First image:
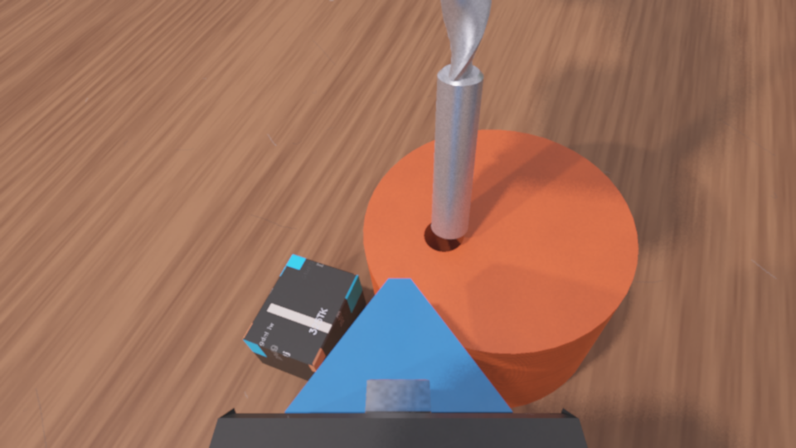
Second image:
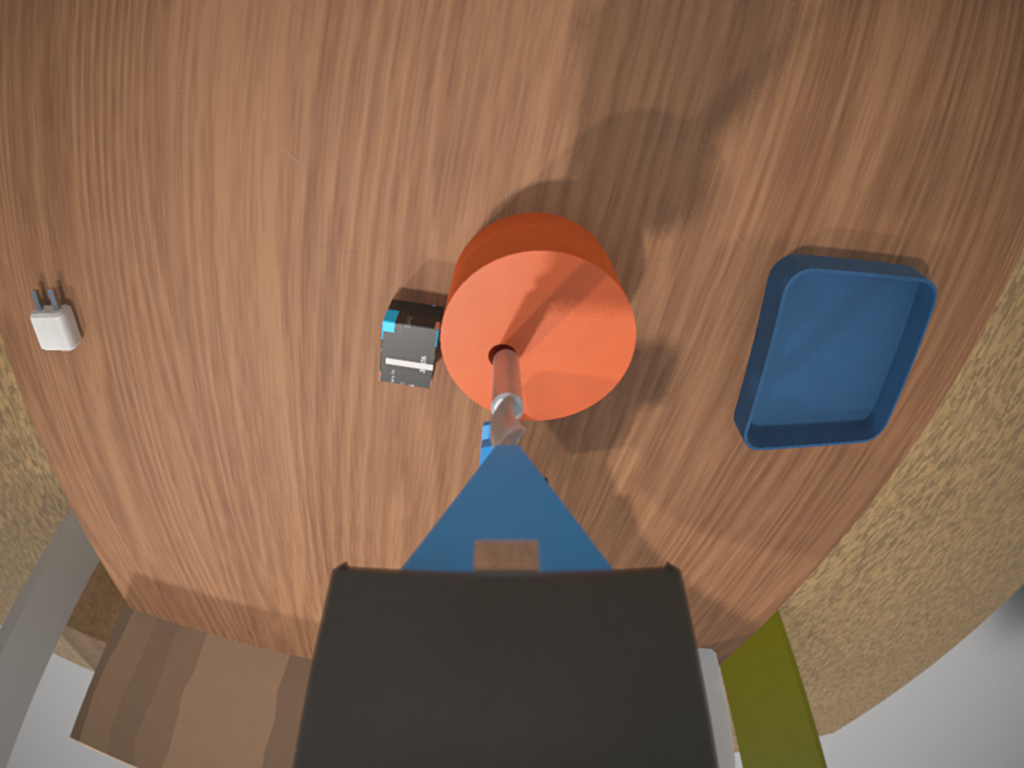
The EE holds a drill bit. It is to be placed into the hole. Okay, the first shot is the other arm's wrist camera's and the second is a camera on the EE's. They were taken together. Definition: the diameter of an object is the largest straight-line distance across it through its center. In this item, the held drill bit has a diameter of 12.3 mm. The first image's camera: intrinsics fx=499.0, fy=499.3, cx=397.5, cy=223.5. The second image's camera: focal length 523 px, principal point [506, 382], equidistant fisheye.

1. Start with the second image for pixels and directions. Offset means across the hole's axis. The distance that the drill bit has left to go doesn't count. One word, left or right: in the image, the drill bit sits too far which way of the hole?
right

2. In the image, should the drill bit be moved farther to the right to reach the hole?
No

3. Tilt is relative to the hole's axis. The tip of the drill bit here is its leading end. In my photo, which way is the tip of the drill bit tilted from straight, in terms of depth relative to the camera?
Away from the camera
